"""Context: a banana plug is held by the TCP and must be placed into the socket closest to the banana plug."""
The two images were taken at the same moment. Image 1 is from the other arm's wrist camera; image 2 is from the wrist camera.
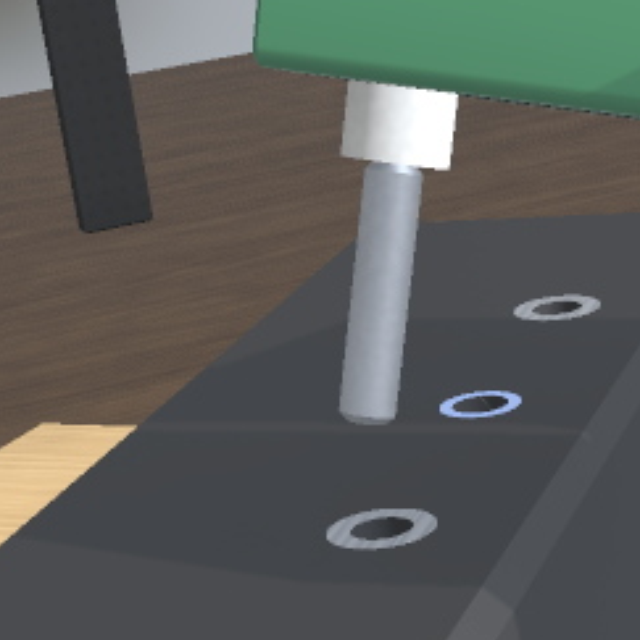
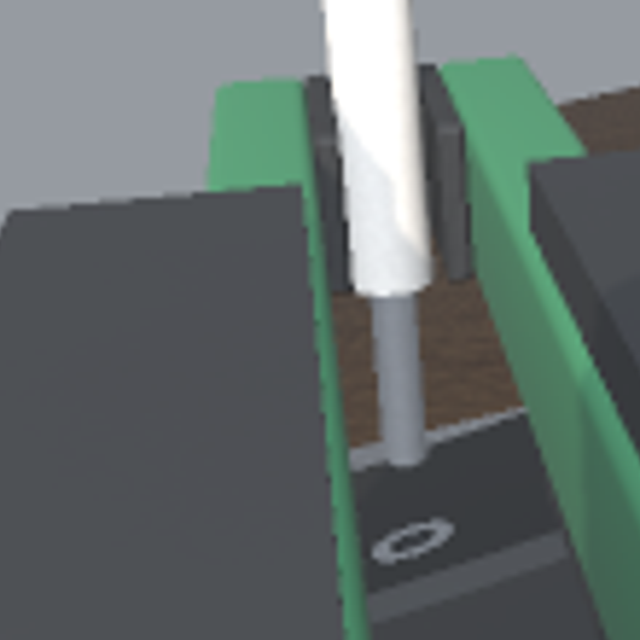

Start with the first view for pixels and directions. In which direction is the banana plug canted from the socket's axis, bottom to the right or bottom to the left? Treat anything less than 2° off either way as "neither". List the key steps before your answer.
Bottom at x=366, y=421
20 mm back along its center line: x=398, y=132
If it were straight, that would be at x=326, y=137
The difference has a component of 72.2 px to the right
At about 14.78 px/mm, that's 72.2 / 14.78 = 4.9 mm
Its back end leans asin(4.9 / 20) = 14° that way, so its bottom points to the left
Answer: Left
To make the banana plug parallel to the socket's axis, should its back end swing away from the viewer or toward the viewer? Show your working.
If it were straight, the banana plug would be seen about 73° from end-on
It's seen about 83° from end-on
Its back end leans 83 - 73 = 10° away from the viewer, so its bottom points toward the viewer
Answer: Toward
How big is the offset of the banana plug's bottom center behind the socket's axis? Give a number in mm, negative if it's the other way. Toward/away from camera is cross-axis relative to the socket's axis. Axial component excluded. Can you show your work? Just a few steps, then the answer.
The first view: bottom at x=366, y=421, socket at x=381, y=528
The second view: bottom at x=406, y=461, socket at x=412, y=541
Let g be the gap along the axis, d the offset away from the first view's camera, and s the offset to the right in the first view
s ≈ -0.1 mm
In the first view it looks 7.6 mm out along the axis: 0.94 g + 0.34 d = 7.6
In the second view it looks 2.0 mm across the axis (right is positive): 0.96 d + 0.28 s = 2.0
Solving: g = 7.3 mm, d = 2.1 mm
Answer: 2.1
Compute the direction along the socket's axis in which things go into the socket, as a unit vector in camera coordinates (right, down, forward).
[0.10, 0.90, 0.43]
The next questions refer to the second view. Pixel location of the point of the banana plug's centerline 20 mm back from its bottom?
x=389, y=258
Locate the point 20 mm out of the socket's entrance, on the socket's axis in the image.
x=341, y=344
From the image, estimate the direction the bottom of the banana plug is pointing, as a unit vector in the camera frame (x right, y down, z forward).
[0.09, 0.96, 0.26]
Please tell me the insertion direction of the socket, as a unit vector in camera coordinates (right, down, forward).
[0.33, 0.94, 0.08]
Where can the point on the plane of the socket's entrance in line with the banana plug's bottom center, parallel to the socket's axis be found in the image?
x=431, y=531
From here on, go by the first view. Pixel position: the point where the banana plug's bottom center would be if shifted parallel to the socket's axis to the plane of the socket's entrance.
x=379, y=519
